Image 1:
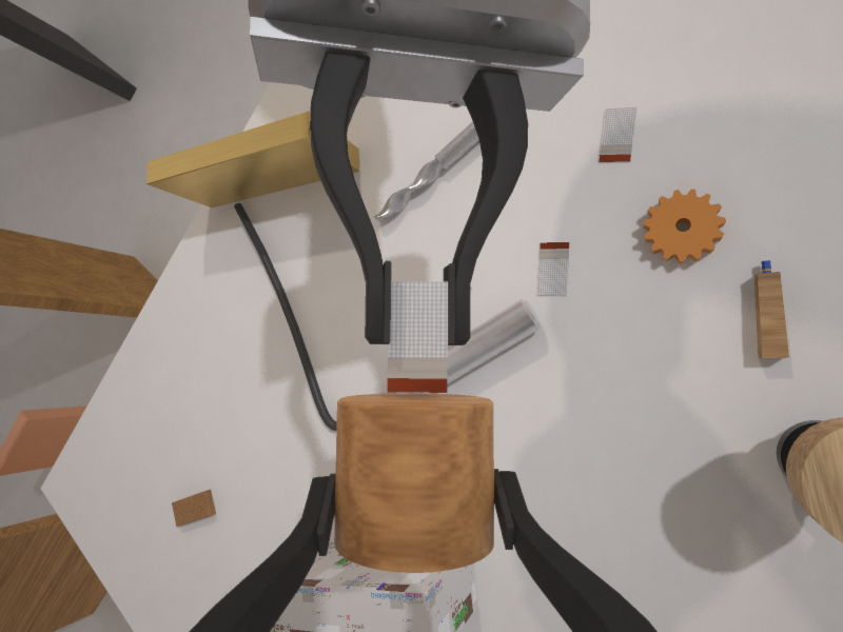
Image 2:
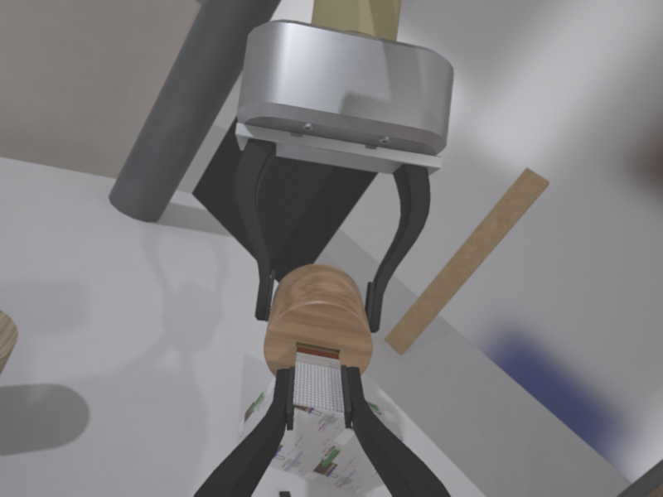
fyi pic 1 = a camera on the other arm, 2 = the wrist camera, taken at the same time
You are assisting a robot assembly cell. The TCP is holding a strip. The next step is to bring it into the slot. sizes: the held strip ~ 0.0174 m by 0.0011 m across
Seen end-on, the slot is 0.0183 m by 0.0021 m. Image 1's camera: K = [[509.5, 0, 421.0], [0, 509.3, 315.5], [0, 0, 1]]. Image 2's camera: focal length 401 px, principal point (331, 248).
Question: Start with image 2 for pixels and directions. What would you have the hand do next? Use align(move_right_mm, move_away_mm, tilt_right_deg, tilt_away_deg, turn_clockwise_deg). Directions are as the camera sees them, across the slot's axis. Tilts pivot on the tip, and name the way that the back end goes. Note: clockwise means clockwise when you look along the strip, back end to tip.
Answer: align(0.2, 0.1, 0, 0, 0)
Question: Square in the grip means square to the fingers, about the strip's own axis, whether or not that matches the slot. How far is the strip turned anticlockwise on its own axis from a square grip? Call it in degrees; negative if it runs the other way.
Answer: -14
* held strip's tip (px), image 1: (417, 392)
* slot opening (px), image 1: (416, 399)
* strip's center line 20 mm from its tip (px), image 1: (417, 323)
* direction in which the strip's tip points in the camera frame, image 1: [-0.01, 1.00, -0.07]
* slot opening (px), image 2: (318, 348)
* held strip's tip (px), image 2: (317, 351)
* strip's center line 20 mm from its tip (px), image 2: (318, 383)
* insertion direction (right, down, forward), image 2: [-0.04, -0.34, 0.94]
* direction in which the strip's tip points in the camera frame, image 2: [-0.04, -0.34, 0.94]
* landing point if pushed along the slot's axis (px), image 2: (317, 348)
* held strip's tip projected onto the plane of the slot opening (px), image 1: (417, 399)
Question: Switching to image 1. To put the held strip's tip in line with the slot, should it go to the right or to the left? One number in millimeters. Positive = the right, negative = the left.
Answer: 0
